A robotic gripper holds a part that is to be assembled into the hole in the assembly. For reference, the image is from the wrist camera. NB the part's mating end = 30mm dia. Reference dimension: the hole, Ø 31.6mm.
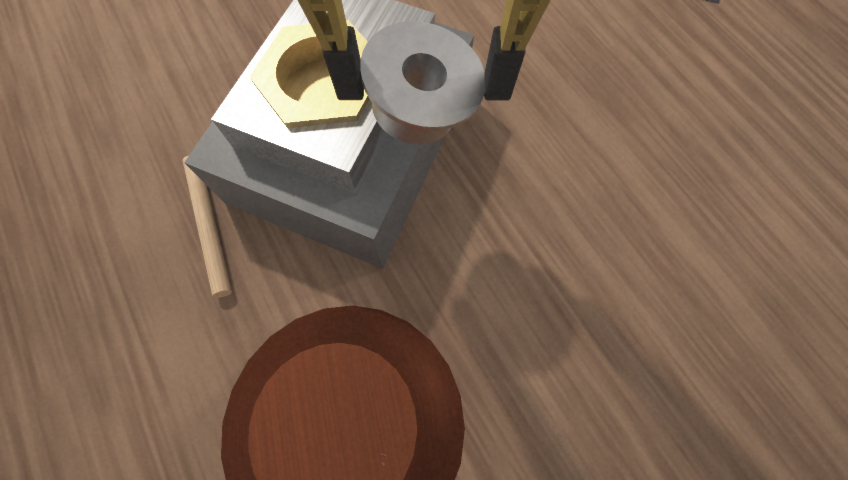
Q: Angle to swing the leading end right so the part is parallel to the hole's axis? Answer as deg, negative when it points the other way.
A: 11

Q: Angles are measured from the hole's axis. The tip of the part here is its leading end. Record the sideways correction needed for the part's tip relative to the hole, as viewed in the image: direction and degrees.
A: Right, 11°

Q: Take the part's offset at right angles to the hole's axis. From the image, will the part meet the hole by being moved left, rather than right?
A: Yes

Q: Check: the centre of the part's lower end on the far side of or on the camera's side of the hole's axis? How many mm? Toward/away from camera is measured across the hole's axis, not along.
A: Camera's side, 26.2 mm

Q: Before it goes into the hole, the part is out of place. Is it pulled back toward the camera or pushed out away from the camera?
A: Pulled back
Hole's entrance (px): (318, 69)
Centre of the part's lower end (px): (414, 107)
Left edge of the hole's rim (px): (275, 75)
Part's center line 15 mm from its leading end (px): (422, 79)
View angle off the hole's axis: 42°
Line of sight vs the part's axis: 38°
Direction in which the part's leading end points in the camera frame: [-0.20, 0.33, 0.92]
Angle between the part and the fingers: 12°
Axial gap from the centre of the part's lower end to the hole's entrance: 3.2 mm
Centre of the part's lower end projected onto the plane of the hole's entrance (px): (414, 112)
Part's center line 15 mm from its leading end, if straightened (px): (413, 78)
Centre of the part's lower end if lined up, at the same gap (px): (316, 63)
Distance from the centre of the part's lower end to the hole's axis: 41.1 mm
